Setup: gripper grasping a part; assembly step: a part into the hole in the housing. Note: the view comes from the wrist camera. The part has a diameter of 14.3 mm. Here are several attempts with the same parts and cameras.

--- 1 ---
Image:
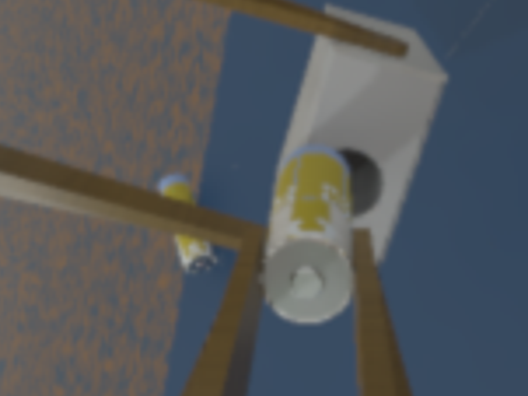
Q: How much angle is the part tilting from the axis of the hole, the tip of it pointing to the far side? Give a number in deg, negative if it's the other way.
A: 1
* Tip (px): [315, 177]
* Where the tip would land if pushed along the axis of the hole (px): [315, 174]
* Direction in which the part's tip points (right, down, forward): [0.06, -0.28, 0.96]
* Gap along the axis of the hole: 2.2 mm

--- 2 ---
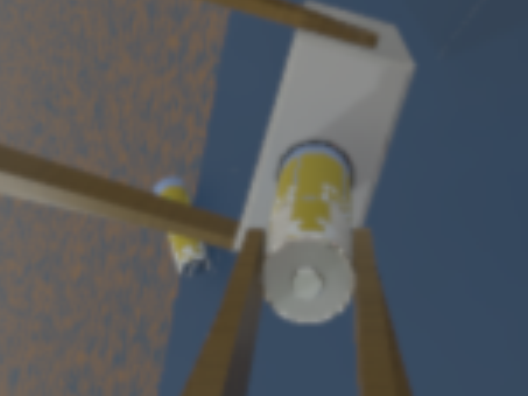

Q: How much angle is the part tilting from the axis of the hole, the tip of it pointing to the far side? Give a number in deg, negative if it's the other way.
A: 0
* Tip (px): [315, 177]
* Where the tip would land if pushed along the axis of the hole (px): [315, 177]
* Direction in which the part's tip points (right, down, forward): [0.06, -0.28, 0.96]
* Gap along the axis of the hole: 0.2 mm
